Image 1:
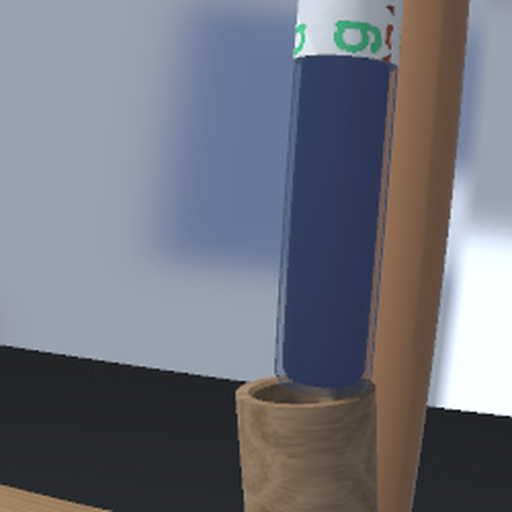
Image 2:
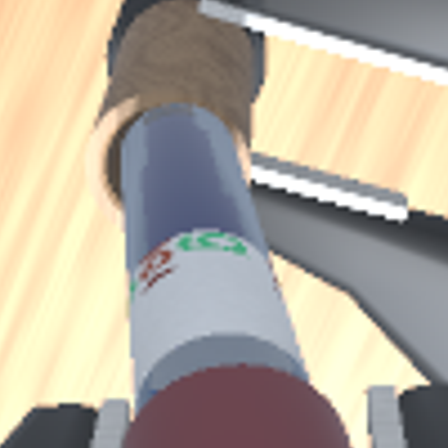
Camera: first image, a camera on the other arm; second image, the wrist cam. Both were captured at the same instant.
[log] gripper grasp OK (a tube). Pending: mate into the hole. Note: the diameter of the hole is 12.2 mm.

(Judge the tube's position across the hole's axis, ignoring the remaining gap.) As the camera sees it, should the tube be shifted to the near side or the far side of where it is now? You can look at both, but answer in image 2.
the far side
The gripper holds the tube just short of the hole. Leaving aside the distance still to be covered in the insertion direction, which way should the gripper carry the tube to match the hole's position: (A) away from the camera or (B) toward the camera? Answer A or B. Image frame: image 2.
A
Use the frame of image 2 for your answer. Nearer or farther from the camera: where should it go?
farther
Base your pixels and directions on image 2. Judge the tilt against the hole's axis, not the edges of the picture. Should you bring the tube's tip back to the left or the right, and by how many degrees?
The right, 6°
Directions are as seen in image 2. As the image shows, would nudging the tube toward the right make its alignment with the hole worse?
Yes
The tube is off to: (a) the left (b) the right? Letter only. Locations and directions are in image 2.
b
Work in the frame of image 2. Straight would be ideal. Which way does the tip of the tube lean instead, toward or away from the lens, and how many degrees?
Away from the lens, 5°
